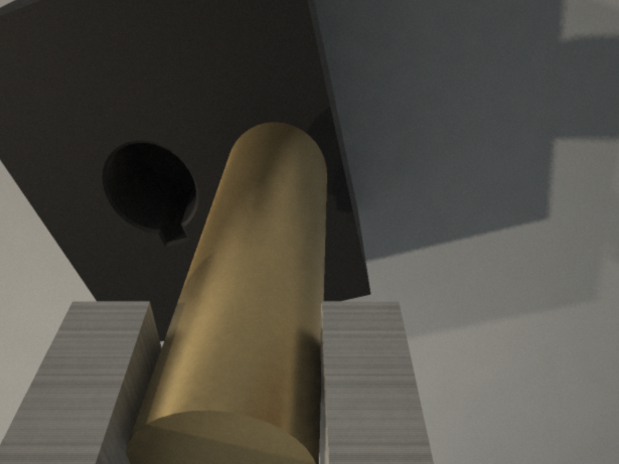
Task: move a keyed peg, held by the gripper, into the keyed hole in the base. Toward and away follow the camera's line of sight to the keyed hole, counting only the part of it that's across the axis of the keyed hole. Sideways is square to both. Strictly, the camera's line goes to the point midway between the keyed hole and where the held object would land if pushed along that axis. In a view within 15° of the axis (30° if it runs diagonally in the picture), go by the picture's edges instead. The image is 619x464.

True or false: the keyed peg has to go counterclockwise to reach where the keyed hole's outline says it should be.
True.

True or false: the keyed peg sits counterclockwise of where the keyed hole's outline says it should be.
False.

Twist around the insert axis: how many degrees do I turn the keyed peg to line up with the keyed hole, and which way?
16°, counterclockwise

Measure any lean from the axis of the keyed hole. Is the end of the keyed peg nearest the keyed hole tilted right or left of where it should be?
right

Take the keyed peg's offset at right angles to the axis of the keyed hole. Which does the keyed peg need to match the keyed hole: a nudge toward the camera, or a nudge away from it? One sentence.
It needs a nudge away from the camera.

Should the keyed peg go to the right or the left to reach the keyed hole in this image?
The left

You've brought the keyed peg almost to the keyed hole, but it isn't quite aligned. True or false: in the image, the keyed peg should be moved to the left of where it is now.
True

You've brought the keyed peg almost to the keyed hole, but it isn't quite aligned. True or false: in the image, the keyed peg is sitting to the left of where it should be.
False
